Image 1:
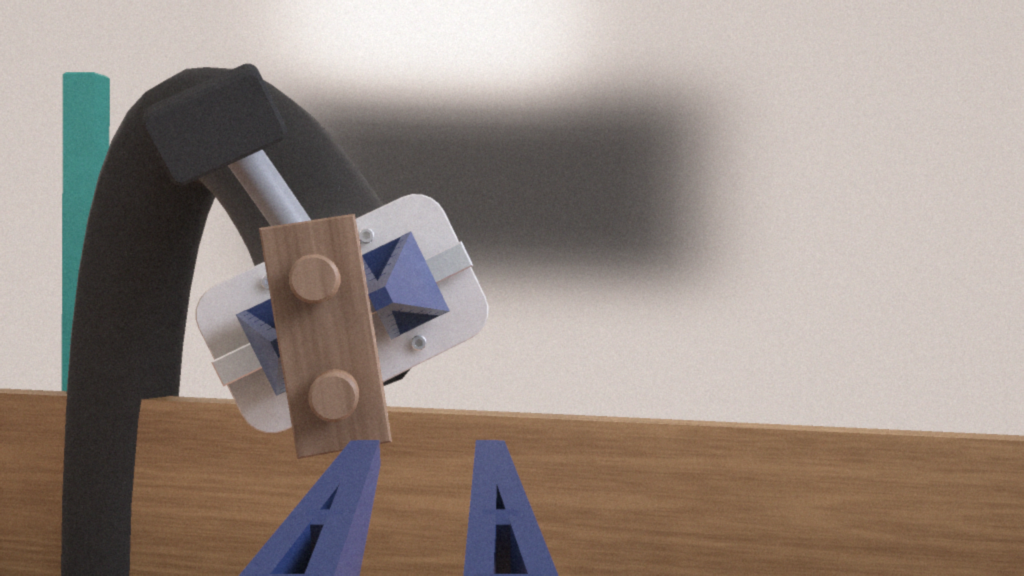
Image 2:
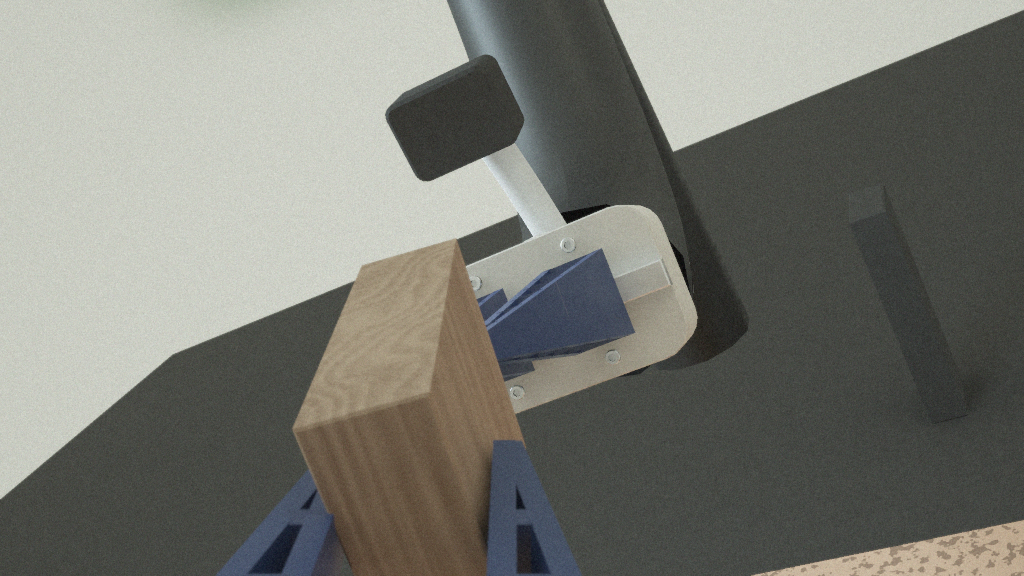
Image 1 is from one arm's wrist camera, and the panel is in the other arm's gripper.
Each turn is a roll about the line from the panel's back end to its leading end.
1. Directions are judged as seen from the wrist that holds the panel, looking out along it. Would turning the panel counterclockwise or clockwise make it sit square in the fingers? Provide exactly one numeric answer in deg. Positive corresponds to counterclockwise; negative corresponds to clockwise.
-17

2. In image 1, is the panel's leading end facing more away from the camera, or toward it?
Toward
